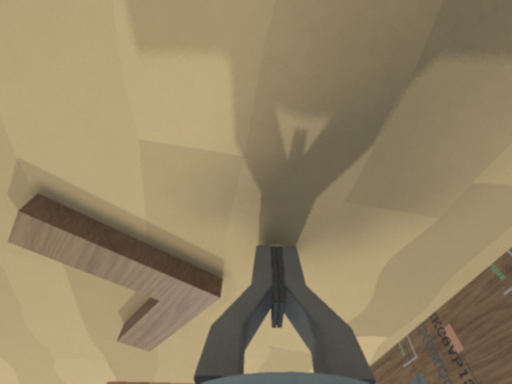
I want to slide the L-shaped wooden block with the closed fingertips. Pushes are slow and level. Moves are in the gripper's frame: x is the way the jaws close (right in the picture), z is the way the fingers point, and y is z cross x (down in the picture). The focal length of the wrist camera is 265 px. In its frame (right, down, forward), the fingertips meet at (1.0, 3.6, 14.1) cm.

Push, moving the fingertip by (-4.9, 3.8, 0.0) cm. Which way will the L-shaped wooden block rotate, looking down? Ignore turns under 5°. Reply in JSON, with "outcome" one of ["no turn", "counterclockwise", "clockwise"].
{"outcome": "clockwise"}
